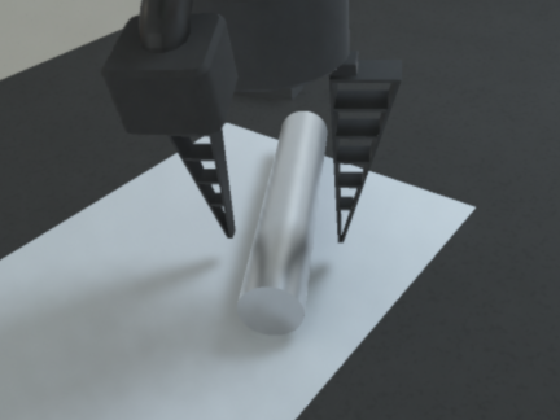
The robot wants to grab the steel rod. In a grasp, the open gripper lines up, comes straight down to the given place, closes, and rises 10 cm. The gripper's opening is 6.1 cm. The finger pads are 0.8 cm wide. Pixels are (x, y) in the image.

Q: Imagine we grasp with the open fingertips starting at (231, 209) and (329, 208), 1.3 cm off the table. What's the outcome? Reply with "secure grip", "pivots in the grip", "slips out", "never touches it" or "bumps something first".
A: secure grip
